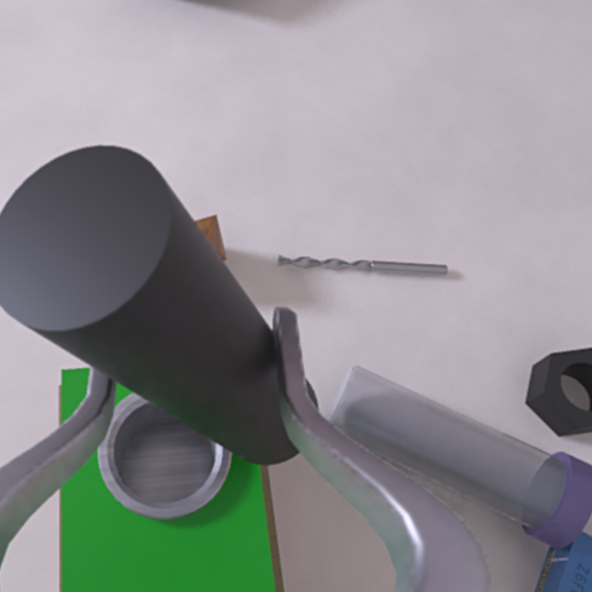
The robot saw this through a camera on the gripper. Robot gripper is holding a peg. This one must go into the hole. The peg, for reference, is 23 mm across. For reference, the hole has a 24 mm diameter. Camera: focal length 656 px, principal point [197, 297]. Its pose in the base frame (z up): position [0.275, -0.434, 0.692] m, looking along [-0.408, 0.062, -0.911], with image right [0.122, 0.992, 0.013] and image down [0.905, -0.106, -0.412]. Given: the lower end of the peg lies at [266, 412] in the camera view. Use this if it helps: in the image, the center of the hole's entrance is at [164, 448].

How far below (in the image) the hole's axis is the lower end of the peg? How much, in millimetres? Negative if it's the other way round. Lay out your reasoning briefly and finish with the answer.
Leading end at [266, 412], hole at [164, 448]
Gap along the axis ≈ 9.9 mm
Pushed straight in, it lands at [262, 423]
Its miss has a component of 25.3 px up in the image
Scale that way ≈ 4.28 px/mm
Offset = 25.3 / 4.28 = 5.9 mm
So: -5.9
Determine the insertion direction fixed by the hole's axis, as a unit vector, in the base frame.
[0.00, 0.00, -1.00]
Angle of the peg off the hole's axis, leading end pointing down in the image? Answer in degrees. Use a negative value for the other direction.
0
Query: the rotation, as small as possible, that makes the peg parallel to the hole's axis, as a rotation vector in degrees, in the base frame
[-21, 2, 0]
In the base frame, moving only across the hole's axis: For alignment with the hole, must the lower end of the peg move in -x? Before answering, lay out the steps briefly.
Move right ≈ -22.8 mm, along [0.12, 0.99, 0.00]
Move down in the image ≈ 5.9 mm, along [0.99, -0.12, 0.00]
x: -22.8 × 0.12 + 5.9 × 0.99 = 3.1 mm
So: No
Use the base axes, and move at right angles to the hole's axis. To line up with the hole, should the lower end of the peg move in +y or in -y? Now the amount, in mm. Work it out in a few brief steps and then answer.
Move right ≈ -22.8 mm, along [0.12, 0.99, 0.00]
Move down in the image ≈ 5.9 mm, along [0.99, -0.12, 0.00]
y: -22.8 × 0.99 + 5.9 × -0.12 = -23.3 mm
So: -y, 23.3 mm
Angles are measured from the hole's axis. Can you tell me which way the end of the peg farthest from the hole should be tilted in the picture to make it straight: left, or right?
Right
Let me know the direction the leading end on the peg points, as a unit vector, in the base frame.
[0.04, 0.35, -0.94]
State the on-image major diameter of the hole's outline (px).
105 px
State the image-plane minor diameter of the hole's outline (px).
102 px
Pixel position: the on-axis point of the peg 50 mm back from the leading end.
[186, 337]
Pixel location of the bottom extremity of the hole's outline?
[163, 502]
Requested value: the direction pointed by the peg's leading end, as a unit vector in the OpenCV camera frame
[0.34, 0.38, 0.86]
